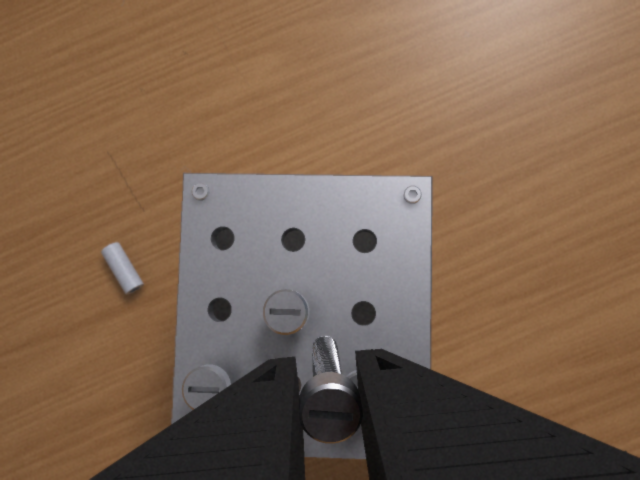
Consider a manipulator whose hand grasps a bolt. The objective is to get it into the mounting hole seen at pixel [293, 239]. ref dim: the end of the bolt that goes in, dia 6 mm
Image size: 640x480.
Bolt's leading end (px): (324, 347)
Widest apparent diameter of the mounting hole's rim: 24 px
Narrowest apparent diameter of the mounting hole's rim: 24 px
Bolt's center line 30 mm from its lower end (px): (329, 403)
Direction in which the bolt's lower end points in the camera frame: [-0.02, -0.18, 0.98]

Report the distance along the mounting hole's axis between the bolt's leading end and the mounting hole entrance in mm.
Hard to tell when looking along the axis: roughly 16 to 34 mm. A look from the side would settle it.
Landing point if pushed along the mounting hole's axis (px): (329, 341)
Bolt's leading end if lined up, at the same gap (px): (282, 228)
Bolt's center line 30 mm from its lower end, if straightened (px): (316, 357)

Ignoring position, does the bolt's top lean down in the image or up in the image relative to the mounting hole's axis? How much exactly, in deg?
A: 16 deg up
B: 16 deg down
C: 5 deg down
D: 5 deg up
B

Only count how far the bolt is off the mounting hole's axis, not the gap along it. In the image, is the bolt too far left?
No

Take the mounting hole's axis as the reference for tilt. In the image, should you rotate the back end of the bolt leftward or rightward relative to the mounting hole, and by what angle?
Leftward, 5°

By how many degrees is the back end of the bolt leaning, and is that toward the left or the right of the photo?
5°, toward the right.

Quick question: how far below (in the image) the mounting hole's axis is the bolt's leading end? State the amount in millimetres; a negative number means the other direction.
27.7
